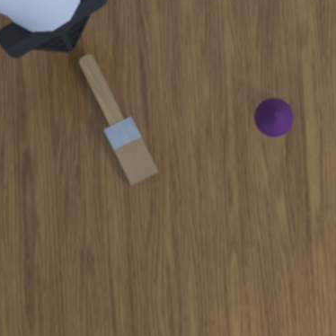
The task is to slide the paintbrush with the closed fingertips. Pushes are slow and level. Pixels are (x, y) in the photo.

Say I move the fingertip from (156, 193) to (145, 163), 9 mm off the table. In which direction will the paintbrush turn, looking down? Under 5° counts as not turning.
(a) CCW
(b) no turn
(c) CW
b
